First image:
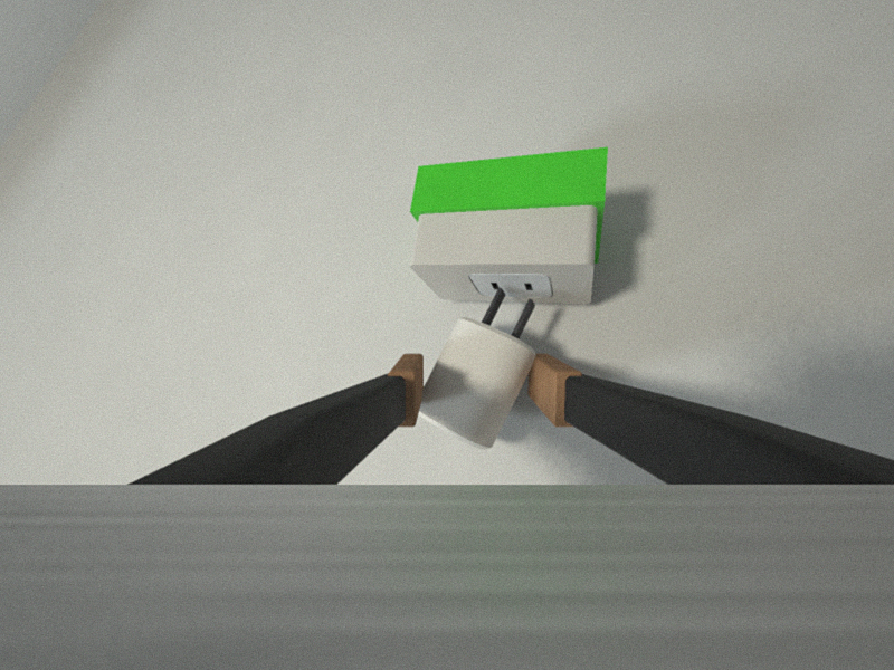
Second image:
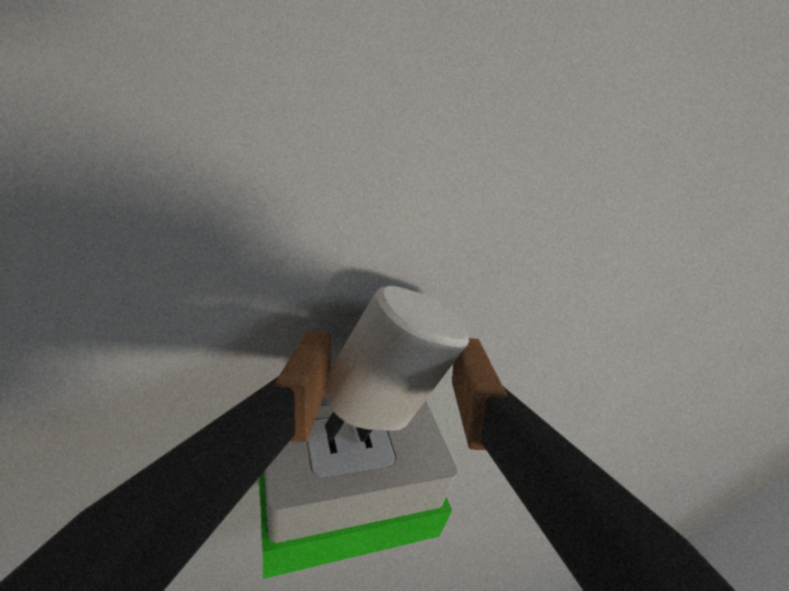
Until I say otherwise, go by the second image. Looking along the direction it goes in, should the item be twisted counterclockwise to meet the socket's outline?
No.
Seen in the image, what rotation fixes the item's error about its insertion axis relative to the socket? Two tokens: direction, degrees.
clockwise 3
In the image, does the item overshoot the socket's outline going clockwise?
No.
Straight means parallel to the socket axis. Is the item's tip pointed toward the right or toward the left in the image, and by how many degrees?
Toward the left, 18°
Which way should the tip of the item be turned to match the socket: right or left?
Right
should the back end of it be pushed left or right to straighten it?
left
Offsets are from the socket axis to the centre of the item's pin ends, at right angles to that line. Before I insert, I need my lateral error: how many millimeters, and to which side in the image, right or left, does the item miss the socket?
2.5 mm, left
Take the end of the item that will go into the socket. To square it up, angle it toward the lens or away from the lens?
Away from the lens
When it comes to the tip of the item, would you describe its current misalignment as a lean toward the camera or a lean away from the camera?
Toward
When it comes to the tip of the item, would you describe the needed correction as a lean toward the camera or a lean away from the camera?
Away
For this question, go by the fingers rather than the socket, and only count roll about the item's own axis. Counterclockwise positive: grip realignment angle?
-24°
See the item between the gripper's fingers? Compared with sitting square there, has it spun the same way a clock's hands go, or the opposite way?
It has spun the opposite way to a clock's hands, by 24°.
